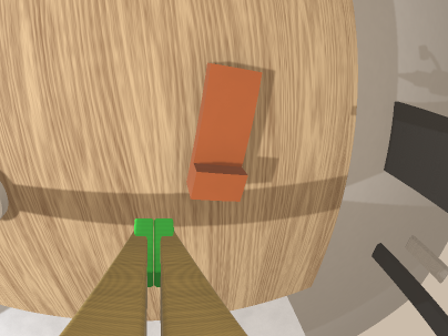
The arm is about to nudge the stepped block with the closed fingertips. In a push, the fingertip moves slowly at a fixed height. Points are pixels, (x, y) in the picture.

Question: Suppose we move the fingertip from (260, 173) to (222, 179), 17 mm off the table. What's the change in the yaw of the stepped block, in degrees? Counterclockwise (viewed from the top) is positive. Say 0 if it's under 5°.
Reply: -22
